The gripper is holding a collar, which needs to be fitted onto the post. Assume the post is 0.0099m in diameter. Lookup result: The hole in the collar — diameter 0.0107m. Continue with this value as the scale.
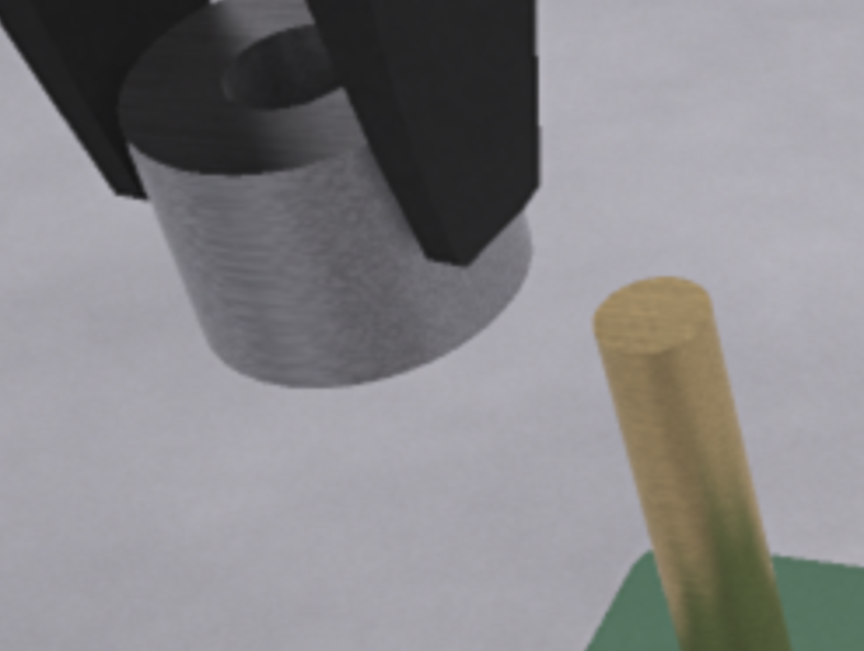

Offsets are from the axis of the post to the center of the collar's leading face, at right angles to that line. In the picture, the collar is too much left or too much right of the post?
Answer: Too much left

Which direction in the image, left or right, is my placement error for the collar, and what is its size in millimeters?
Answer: Left, 20.7 mm

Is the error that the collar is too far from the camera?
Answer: No

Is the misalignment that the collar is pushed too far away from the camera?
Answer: No

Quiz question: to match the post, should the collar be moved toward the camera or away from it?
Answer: Away from it
